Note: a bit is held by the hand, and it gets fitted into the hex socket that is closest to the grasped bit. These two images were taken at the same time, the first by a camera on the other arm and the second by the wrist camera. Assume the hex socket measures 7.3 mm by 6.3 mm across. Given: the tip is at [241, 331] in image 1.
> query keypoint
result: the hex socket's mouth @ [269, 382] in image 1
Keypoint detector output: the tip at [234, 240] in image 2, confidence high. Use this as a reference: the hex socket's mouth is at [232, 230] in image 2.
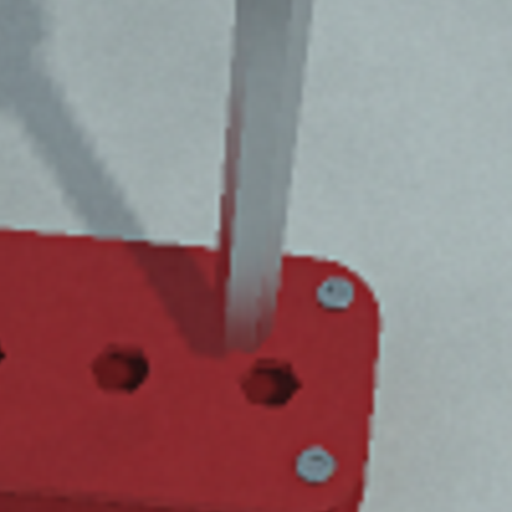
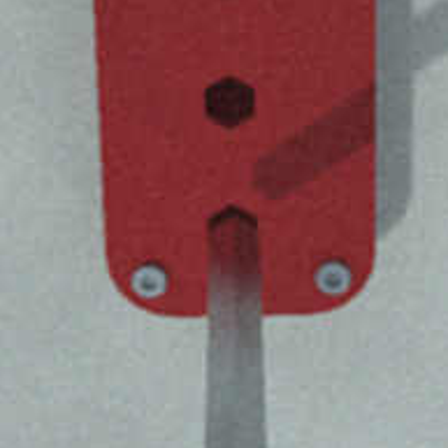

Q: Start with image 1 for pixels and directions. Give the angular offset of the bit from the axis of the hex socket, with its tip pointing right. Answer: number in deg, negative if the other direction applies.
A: -4
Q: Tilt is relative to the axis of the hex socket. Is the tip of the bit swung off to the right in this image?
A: No.
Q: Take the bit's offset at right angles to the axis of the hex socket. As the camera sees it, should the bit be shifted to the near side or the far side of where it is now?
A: the near side
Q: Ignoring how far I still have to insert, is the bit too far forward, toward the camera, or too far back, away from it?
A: It's too far back.
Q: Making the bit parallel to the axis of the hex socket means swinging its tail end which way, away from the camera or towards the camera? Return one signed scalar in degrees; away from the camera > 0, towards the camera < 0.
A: 0
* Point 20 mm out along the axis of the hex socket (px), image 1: [268, 277]
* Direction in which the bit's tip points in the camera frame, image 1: [-0.07, 0.47, 0.88]
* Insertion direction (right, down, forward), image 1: [0.00, 0.48, 0.88]
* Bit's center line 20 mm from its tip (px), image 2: [235, 336]
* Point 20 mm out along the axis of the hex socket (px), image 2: [232, 308]
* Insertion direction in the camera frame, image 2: [0.02, -0.23, 0.97]
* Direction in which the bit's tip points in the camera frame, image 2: [0.01, -0.29, 0.96]
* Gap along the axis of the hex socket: 9 mm
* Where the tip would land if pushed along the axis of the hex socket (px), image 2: [234, 208]
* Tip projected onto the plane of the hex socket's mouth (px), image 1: [243, 377]
